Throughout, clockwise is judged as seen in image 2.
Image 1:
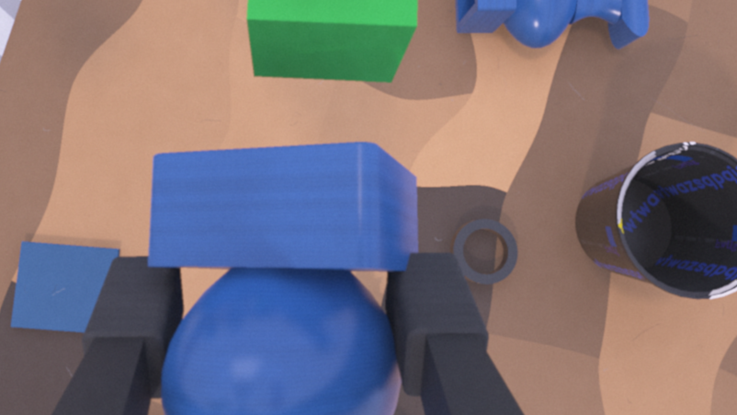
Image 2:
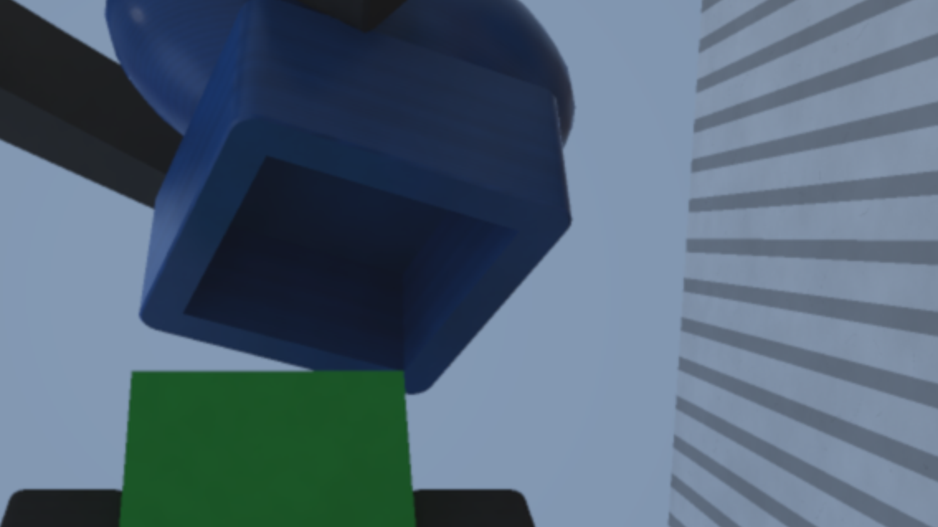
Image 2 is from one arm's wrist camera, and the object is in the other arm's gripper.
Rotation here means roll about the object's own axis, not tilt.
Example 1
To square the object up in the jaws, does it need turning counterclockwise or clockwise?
counterclockwise
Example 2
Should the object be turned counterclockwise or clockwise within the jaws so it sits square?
counterclockwise
